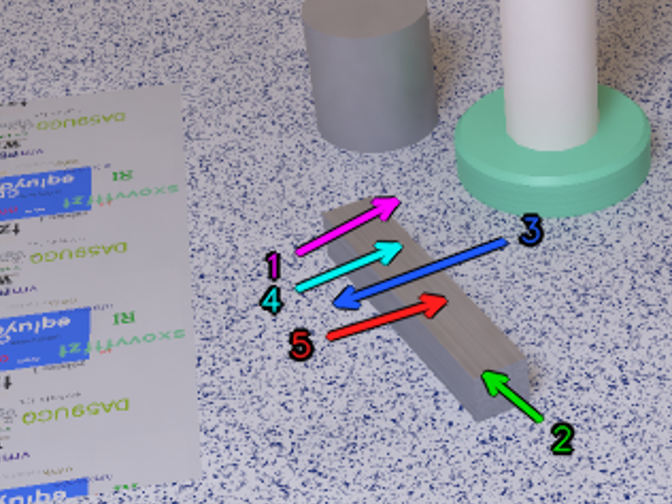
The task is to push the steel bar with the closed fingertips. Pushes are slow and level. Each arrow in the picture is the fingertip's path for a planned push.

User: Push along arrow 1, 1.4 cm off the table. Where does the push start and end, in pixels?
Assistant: From (299, 252) to (394, 201)

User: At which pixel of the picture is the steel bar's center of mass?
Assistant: (422, 303)

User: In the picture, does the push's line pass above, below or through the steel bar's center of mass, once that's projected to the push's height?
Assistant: Above it

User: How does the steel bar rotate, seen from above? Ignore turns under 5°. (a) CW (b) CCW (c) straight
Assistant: a
